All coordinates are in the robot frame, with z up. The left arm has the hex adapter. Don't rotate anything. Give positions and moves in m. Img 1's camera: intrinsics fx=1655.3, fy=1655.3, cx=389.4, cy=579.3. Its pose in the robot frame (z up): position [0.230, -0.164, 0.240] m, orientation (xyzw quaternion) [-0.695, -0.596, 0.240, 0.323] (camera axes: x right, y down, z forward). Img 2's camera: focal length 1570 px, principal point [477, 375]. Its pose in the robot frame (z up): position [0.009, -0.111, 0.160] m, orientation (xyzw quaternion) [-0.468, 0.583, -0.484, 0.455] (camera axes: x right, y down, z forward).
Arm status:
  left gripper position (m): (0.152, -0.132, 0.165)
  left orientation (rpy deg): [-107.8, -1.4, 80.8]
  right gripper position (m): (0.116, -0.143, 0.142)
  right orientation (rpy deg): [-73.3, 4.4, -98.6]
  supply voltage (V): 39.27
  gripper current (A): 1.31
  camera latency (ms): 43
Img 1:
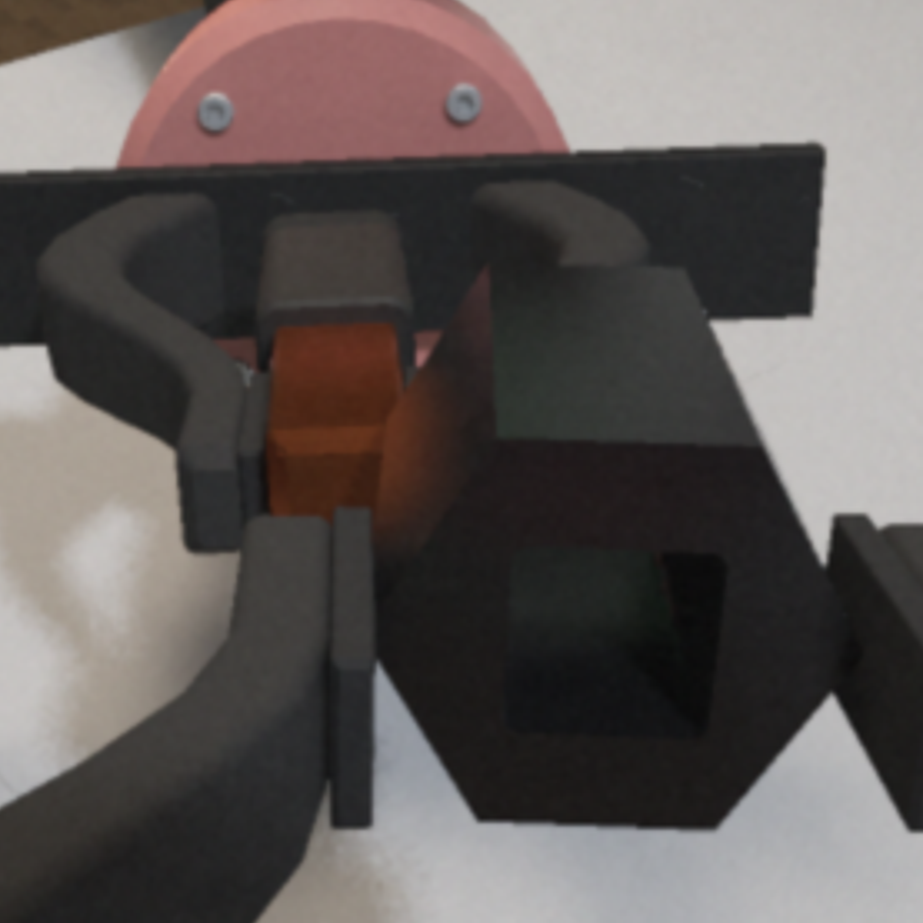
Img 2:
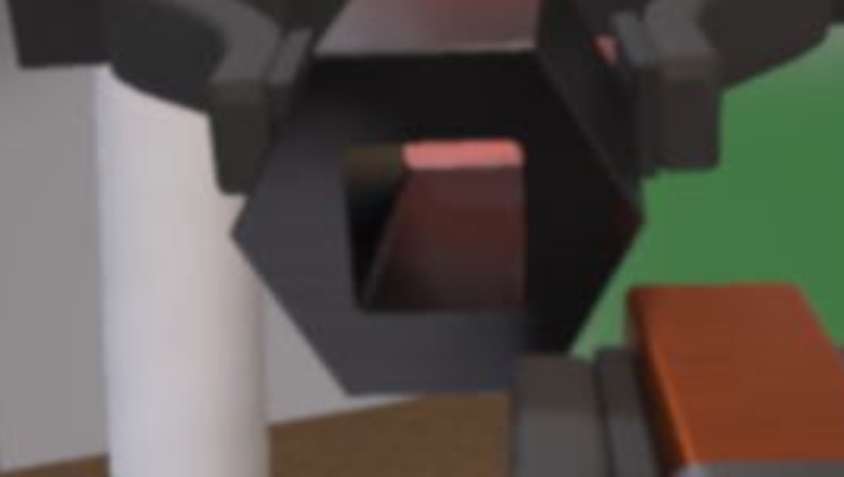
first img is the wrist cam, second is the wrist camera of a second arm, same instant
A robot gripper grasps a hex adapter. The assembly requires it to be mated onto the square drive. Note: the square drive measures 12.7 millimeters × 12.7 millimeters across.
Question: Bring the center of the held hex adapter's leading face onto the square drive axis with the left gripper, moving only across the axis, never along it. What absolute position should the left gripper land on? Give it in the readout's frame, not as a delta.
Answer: (0.152, -0.151, 0.156)
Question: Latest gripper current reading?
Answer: 1.31 A
